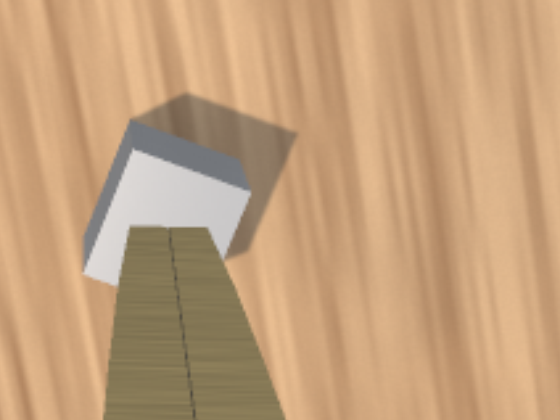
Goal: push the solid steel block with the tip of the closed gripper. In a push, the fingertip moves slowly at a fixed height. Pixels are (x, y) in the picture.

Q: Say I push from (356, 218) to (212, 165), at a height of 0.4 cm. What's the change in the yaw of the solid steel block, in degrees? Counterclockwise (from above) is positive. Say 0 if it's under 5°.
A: 28
